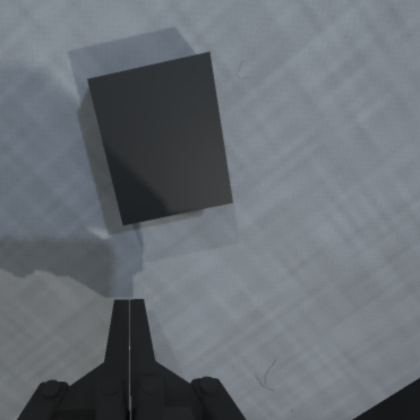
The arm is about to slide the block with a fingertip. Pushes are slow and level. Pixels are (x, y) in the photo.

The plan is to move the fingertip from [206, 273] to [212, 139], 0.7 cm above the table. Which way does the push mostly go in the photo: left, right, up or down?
up

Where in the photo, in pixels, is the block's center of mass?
[160, 138]

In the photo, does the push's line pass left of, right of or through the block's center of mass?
Right of it

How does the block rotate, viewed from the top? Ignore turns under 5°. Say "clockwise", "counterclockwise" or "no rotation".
counterclockwise
